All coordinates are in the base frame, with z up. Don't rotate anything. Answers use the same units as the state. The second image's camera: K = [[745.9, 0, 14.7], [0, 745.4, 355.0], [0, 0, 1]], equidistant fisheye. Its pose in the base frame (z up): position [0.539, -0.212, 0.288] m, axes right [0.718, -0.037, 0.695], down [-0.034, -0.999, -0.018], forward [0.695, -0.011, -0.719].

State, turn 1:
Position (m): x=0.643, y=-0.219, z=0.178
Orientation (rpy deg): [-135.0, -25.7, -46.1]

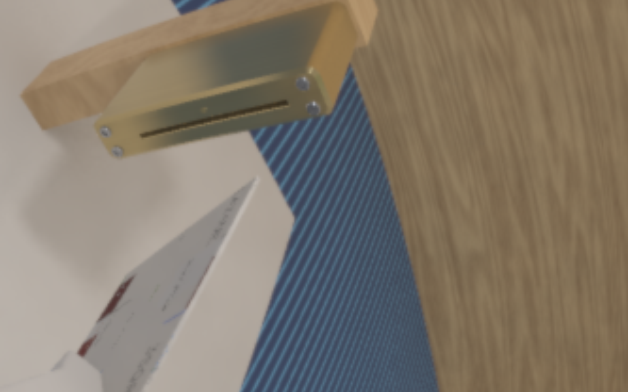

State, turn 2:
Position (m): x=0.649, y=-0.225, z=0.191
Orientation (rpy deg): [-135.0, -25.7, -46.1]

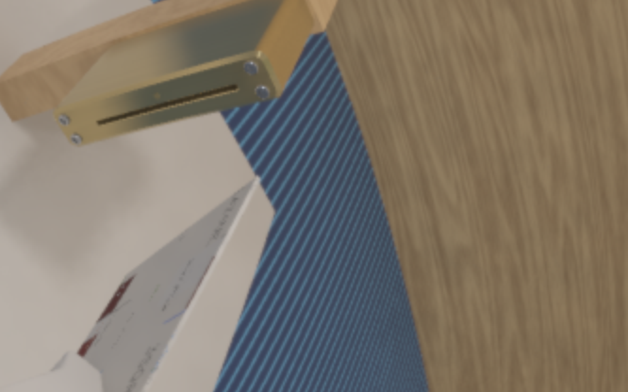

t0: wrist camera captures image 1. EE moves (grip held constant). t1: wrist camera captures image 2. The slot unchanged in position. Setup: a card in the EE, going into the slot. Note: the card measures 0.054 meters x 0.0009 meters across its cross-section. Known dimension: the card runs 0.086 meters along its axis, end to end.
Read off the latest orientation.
[-135.0, -25.7, -46.1]
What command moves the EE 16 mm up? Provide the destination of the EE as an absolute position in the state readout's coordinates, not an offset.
x=0.649, y=-0.225, z=0.207
